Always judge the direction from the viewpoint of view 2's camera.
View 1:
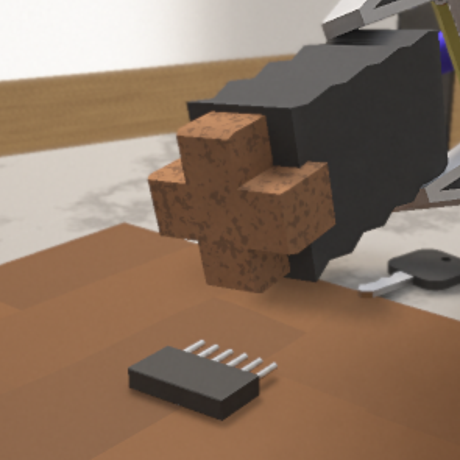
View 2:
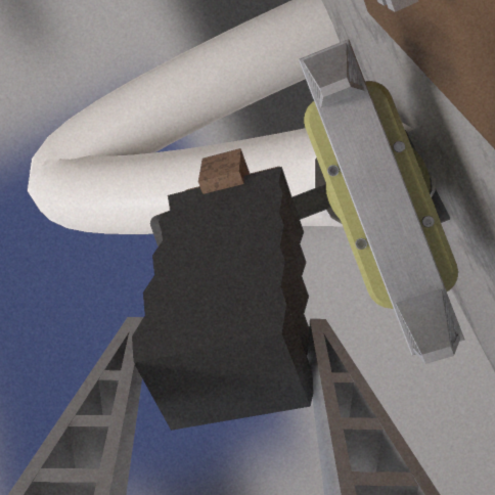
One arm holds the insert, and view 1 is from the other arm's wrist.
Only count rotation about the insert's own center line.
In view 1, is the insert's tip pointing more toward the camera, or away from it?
toward
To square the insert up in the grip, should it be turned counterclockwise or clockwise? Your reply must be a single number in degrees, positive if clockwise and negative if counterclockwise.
18.8
